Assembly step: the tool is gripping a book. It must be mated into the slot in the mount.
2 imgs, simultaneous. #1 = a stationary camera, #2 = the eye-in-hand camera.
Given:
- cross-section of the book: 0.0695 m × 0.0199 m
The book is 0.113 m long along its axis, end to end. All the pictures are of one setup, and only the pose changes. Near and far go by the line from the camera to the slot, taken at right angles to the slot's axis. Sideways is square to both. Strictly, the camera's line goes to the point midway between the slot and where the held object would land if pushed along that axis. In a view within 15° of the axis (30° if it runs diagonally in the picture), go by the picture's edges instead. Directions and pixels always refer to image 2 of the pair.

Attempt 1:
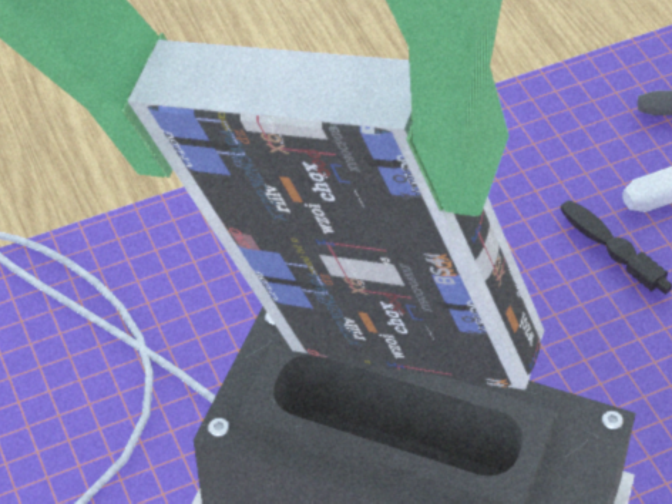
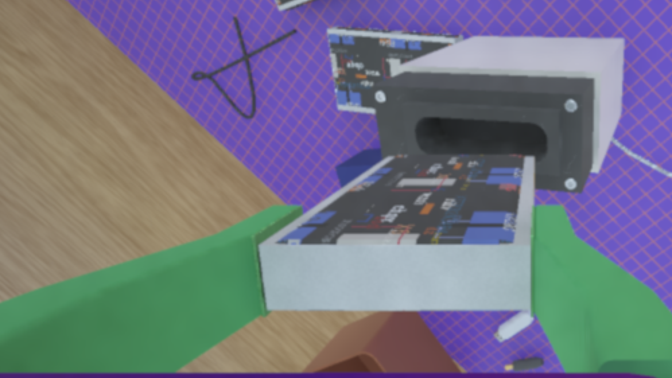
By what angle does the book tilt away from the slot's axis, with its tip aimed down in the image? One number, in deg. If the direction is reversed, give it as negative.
10.2

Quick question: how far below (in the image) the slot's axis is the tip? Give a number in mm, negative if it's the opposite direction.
10

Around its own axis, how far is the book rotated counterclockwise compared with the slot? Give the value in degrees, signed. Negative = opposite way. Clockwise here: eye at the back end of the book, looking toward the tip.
0.0

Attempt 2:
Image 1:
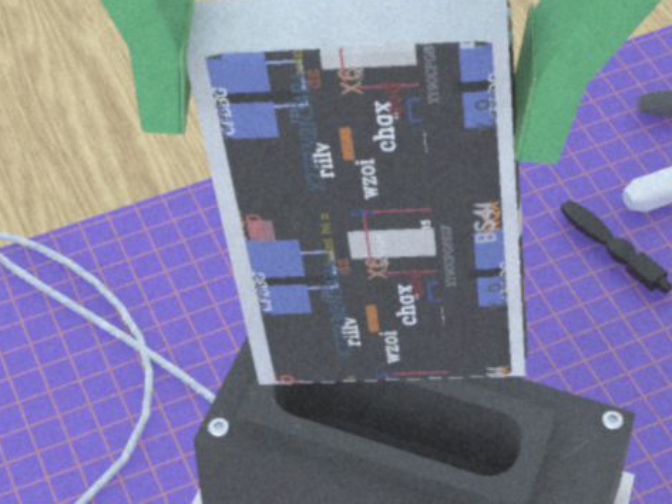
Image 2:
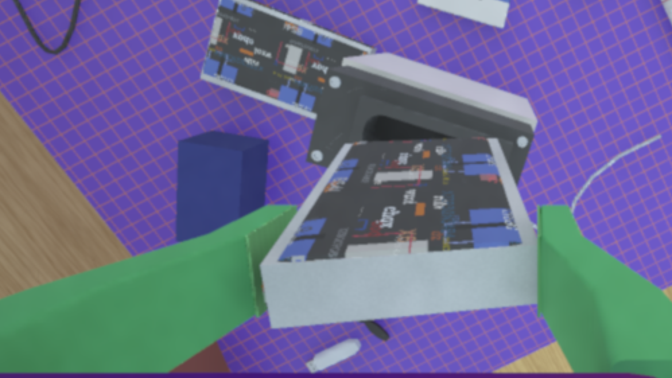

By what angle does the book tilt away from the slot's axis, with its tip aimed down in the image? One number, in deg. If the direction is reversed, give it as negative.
-3.7

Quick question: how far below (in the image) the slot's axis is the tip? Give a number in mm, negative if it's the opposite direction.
-2

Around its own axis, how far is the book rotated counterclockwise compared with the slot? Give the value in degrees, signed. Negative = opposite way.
18.7

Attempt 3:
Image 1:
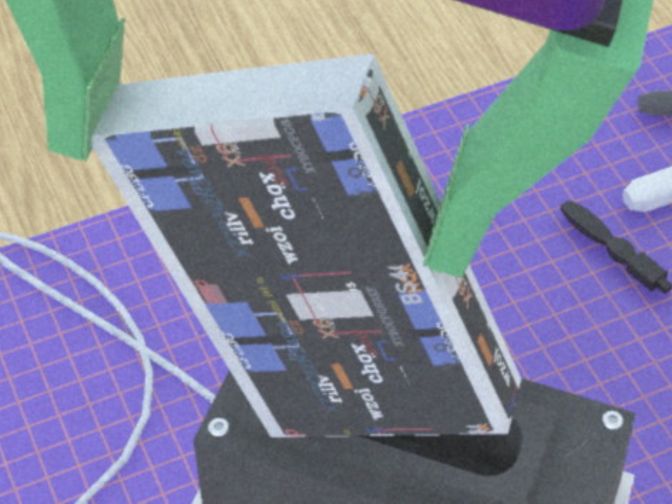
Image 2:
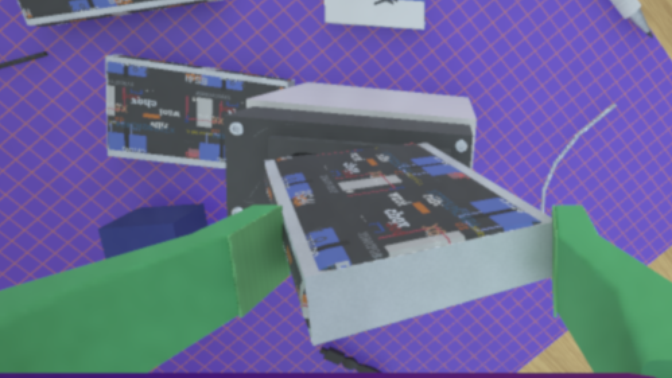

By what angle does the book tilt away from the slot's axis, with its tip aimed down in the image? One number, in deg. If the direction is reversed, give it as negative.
-2.4

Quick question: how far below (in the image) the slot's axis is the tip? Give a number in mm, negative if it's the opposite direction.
-7

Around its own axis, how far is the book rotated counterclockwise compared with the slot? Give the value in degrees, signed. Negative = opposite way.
6.4

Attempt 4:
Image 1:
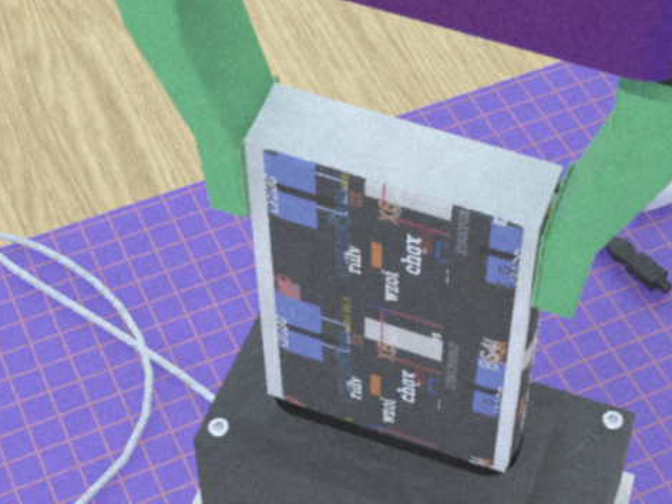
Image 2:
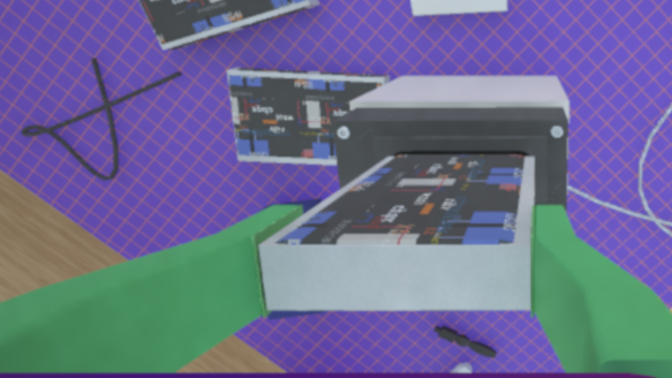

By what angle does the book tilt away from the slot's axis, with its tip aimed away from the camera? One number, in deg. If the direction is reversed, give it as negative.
3.2

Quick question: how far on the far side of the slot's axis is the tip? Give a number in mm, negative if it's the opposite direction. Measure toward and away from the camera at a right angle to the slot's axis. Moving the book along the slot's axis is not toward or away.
0

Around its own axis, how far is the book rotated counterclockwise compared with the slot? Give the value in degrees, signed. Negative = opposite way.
0.0

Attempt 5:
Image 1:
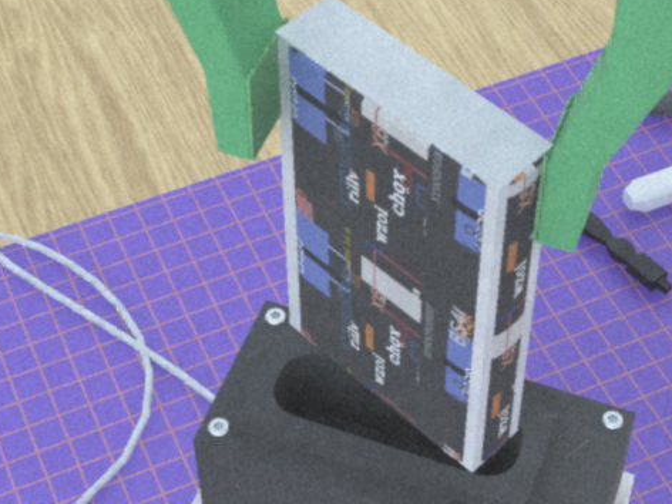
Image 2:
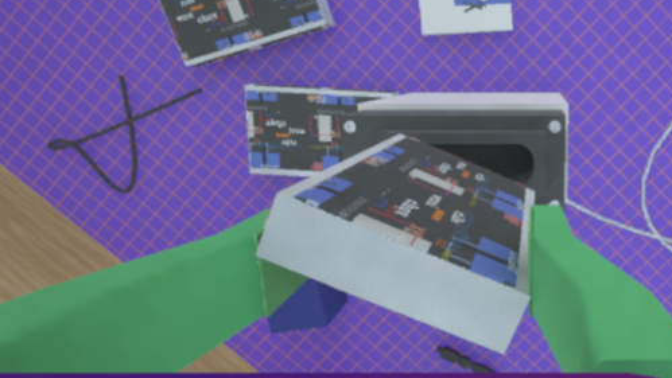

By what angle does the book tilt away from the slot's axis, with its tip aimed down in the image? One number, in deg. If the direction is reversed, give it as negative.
0.0

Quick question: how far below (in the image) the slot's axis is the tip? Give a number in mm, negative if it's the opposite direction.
5

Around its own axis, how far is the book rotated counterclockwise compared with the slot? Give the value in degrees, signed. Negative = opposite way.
-23.8

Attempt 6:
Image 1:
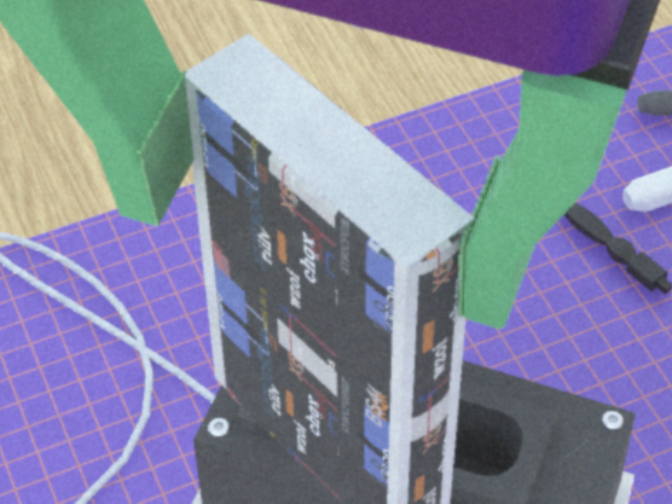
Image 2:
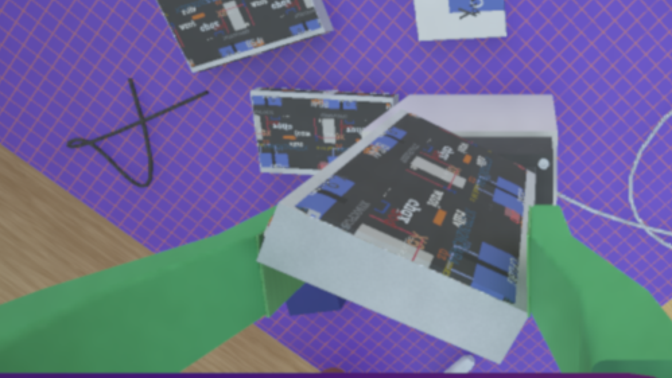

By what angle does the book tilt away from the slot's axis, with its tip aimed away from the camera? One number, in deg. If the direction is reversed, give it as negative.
0.2

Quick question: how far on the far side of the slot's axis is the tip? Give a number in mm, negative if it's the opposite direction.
-32

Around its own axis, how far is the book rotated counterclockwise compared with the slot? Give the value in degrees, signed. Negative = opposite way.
-27.2
